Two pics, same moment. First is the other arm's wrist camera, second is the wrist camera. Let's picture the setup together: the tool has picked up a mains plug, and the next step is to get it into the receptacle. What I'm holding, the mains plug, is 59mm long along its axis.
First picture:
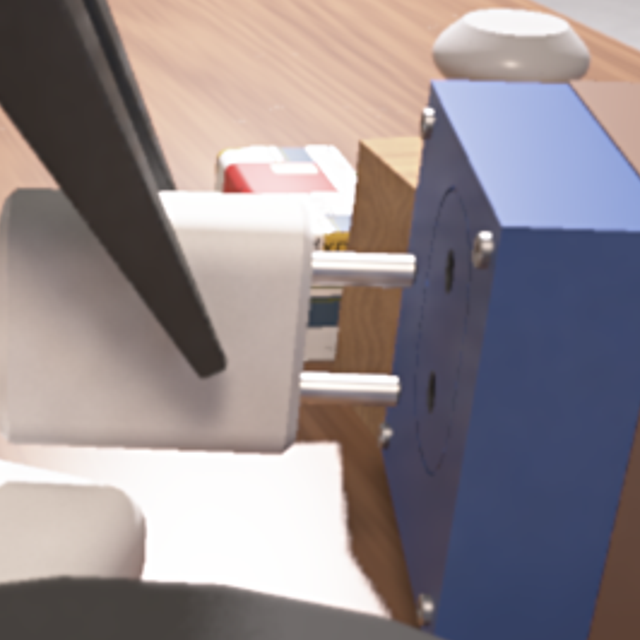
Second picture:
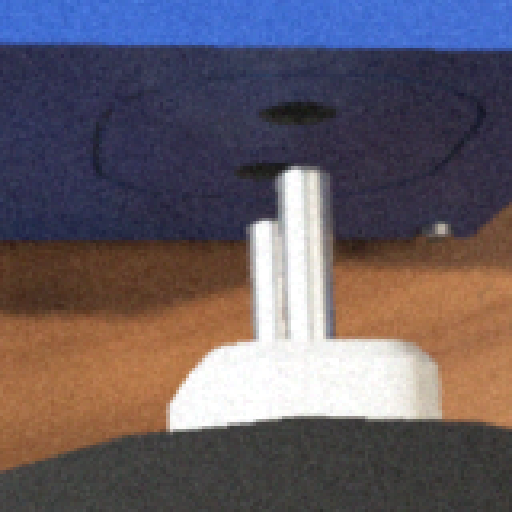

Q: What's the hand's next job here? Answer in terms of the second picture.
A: It's lined up and straight, so push it straight in.
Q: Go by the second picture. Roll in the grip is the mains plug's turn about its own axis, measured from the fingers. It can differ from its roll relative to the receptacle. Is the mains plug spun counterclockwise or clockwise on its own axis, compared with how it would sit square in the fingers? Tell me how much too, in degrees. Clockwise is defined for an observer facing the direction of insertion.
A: 9.1° clockwise
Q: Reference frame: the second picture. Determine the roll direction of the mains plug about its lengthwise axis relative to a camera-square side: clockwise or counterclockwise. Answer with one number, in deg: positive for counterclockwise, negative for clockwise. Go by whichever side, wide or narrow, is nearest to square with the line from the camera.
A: -8.8
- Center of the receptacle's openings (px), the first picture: [440, 333]
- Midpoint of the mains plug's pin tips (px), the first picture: [406, 333]
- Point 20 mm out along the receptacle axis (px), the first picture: [301, 327]
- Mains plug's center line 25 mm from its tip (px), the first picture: [233, 326]
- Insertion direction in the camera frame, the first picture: [1.00, 0.05, -0.05]
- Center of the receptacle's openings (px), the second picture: [282, 144]
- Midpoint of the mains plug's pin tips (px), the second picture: [286, 198]
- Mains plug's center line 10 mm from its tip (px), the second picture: [290, 310]
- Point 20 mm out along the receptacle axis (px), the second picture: [290, 369]
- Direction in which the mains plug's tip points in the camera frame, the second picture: [-0.04, -0.99, 0.16]
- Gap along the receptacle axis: 5 mm
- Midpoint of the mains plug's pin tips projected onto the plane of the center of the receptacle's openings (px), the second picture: [284, 145]
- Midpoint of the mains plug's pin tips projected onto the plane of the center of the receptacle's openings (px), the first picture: [440, 335]
